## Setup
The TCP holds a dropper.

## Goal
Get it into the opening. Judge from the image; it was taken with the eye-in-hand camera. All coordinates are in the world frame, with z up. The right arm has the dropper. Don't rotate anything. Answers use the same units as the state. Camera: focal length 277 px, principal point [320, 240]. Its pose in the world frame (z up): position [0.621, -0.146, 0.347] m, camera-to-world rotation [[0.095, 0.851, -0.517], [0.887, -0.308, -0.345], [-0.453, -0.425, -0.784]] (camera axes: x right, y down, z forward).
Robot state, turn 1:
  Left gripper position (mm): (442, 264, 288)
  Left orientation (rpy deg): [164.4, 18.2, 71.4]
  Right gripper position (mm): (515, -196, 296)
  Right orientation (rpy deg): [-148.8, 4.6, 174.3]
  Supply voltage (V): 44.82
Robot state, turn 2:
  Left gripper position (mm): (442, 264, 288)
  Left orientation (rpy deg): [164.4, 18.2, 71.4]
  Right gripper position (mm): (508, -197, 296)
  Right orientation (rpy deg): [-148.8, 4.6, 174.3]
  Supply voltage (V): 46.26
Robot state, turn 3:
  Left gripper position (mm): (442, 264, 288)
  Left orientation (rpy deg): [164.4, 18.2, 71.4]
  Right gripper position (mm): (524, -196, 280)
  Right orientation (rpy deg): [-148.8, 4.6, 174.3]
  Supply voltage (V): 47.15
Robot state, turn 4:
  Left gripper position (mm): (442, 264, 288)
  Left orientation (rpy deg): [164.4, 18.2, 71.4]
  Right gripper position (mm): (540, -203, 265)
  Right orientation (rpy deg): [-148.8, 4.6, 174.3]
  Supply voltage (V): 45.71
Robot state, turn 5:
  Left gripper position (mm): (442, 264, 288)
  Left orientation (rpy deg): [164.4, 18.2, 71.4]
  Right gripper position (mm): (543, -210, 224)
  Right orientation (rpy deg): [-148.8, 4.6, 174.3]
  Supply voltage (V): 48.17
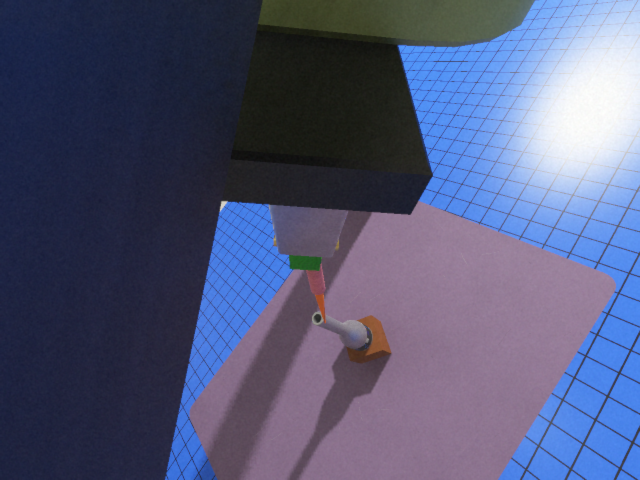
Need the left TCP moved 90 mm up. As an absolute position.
(442, 264, 378)
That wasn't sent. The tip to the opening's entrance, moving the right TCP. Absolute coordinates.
(538, -217, 222)
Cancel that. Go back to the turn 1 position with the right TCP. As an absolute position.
(515, -196, 296)
